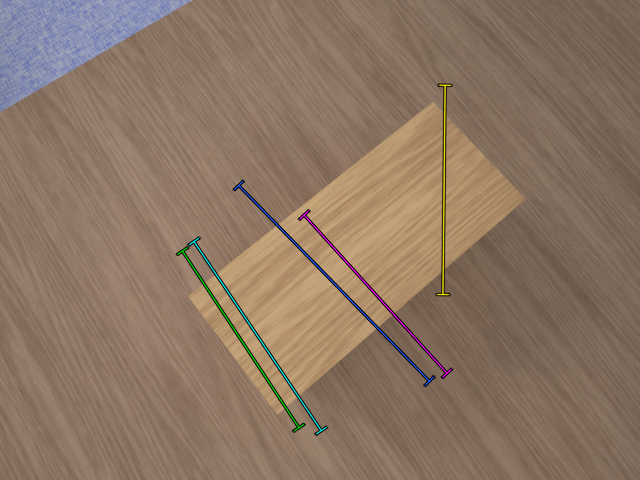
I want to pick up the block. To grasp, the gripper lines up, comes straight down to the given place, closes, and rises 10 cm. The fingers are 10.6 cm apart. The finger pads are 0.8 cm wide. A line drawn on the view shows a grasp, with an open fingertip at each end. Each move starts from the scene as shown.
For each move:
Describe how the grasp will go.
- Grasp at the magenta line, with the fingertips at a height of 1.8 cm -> It's held firmly, and lifts cleanly.
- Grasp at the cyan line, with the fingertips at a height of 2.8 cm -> It's held firmly, and lifts cleanly.
